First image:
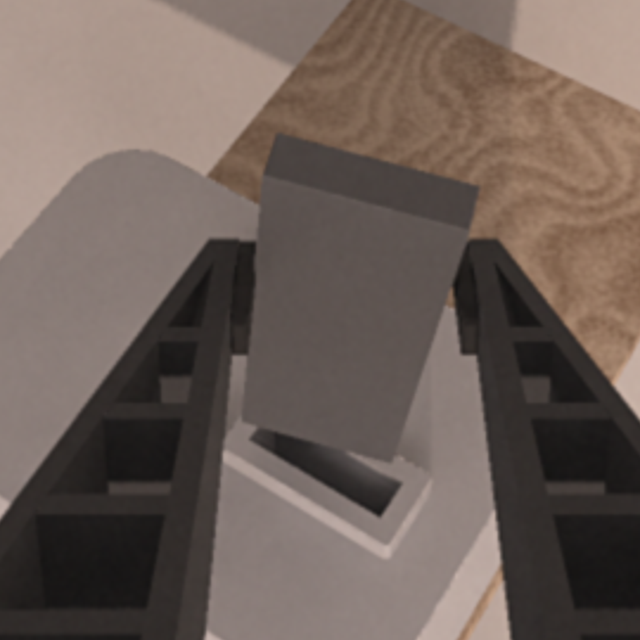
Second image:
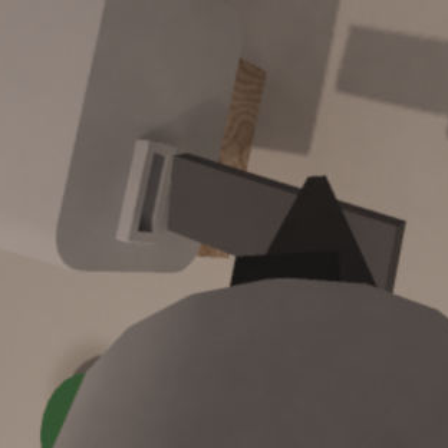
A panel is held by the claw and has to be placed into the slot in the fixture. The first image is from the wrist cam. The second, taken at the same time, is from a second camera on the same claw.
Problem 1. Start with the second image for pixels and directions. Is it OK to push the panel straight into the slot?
No. Tilt the panel's back end 6 degrees up in the image, pivoting on its tip. Roll it 18 degrees clockwise, as seen from its back end. Shift the panel 2.0 mm down in the image and 2.2 mm closer to the camera. Then slide it straight in.
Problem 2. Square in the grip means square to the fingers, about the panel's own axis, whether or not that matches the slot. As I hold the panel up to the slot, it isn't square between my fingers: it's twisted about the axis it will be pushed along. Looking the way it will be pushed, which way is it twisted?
Clockwise
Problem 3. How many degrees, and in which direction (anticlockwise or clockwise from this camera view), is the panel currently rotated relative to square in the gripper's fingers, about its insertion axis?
14°, clockwise
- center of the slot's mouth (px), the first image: (325, 461)
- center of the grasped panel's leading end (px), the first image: (321, 424)
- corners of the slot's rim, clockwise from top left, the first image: (272, 406), (403, 482), (380, 518), (248, 439)
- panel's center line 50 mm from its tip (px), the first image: (352, 277)
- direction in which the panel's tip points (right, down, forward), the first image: [-0.09, 0.53, 0.85]
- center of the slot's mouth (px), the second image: (153, 193)
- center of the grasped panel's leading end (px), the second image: (176, 191)
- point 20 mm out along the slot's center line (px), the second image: (205, 204)
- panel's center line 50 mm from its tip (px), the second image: (314, 239)
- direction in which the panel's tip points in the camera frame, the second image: [-0.85, -0.26, 0.47]
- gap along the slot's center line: 6.9 mm
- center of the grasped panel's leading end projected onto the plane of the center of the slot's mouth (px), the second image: (159, 187)
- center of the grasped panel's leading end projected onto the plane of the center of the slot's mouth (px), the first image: (321, 443)
